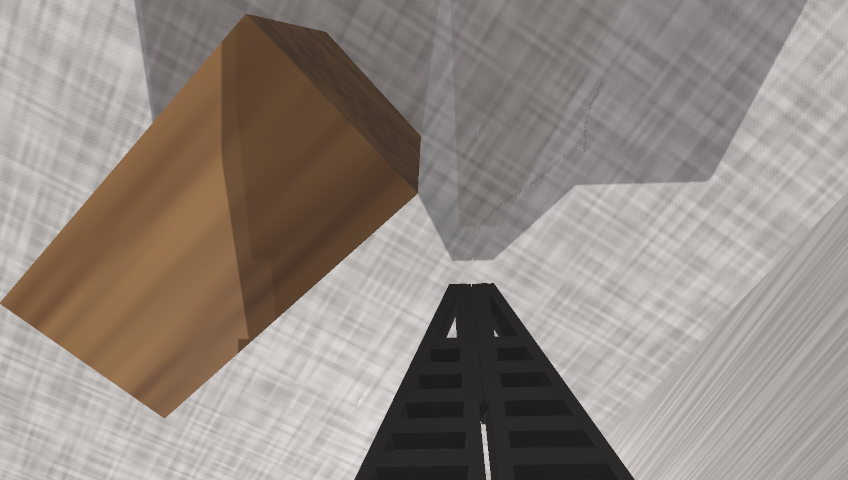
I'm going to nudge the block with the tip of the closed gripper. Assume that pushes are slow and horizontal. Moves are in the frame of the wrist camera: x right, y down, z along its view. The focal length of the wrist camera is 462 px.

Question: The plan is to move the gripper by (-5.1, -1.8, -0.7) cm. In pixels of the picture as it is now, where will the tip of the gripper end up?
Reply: (263, 225)

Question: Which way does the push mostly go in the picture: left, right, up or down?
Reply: left

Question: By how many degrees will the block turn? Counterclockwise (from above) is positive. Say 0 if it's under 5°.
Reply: -28

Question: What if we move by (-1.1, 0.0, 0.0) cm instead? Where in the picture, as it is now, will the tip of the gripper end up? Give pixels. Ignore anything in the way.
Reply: (428, 295)

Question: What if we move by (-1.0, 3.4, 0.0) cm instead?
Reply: (432, 426)

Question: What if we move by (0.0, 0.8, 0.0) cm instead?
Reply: (470, 327)

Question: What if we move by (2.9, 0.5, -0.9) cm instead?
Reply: (595, 320)
